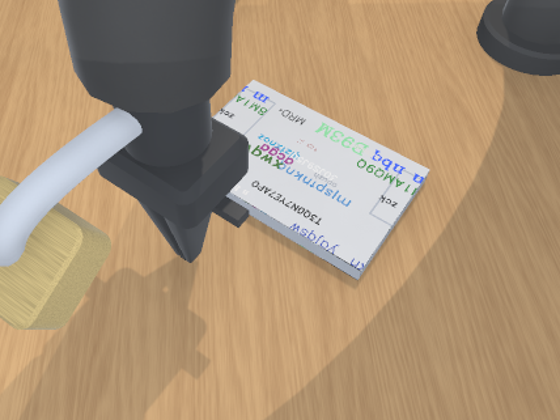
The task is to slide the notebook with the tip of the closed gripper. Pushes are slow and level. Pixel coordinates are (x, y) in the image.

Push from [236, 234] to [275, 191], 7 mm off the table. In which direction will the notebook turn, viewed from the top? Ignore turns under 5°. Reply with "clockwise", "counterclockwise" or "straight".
straight
